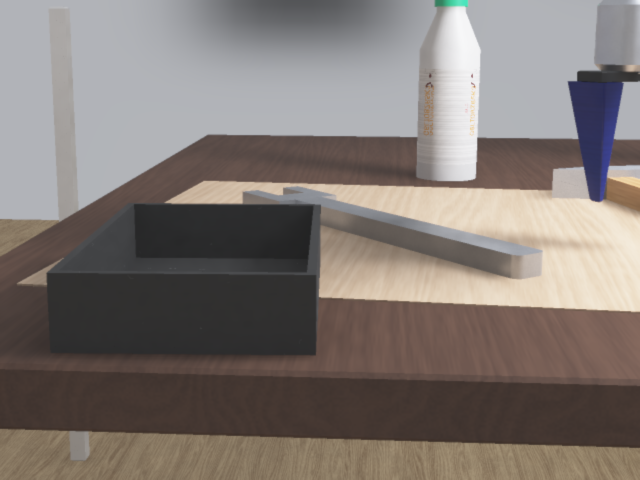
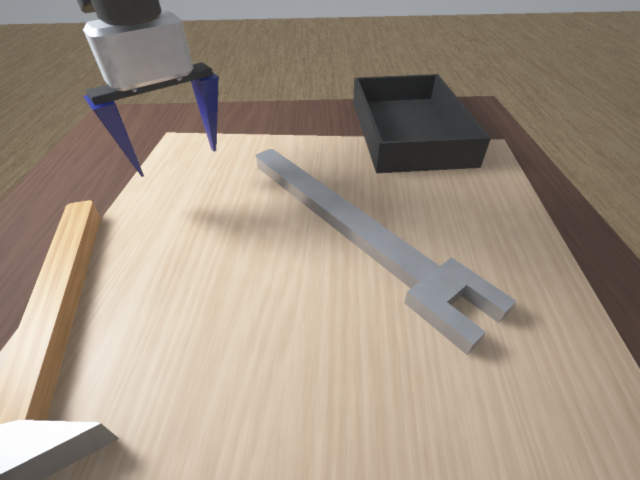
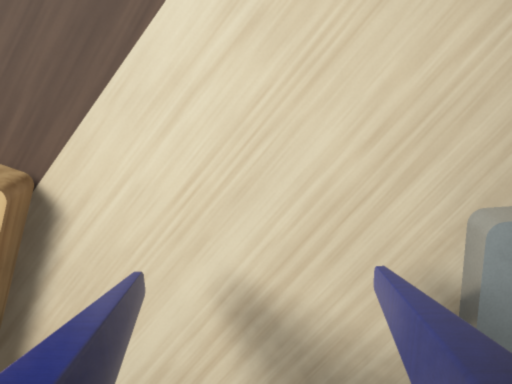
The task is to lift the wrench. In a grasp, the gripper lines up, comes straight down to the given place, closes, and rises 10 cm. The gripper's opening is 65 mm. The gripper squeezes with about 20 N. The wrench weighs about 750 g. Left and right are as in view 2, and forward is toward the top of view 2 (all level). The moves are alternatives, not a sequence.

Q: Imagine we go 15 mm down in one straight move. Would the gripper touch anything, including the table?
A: No

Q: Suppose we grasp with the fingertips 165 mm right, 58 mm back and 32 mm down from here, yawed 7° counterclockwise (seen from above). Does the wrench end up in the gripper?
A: Yes.

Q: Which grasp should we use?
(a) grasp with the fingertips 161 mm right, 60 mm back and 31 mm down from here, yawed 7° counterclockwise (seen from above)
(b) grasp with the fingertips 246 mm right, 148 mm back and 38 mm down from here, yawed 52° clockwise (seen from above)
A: (a)

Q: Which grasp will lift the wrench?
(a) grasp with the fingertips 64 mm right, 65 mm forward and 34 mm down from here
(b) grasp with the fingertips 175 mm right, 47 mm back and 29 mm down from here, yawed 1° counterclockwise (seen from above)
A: (b)

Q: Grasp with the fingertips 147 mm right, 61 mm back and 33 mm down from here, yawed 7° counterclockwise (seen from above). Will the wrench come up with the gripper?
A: Yes.

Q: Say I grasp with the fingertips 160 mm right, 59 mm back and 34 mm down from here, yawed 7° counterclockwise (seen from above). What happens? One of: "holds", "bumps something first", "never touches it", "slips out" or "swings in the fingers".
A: holds
